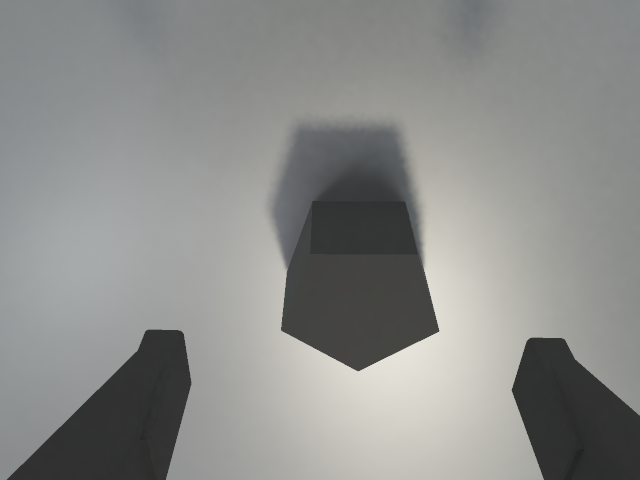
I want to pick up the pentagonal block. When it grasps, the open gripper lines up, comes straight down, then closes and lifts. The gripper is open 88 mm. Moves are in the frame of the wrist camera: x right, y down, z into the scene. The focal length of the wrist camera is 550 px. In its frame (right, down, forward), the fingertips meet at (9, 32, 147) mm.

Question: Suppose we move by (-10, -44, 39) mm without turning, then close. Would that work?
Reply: No.

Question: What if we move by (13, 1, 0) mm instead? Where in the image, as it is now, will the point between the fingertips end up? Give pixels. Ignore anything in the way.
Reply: (403, 365)

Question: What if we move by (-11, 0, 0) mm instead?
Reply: (313, 361)

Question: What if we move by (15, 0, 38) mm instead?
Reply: (391, 336)
